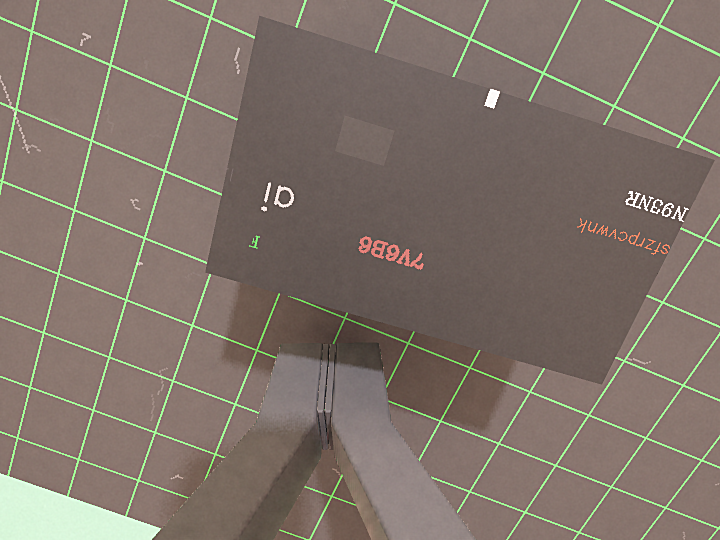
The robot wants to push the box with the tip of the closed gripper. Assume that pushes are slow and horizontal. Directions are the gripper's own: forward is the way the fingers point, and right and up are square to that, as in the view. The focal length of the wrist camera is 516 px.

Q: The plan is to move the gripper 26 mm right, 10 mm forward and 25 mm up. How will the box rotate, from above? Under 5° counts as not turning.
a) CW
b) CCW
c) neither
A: b
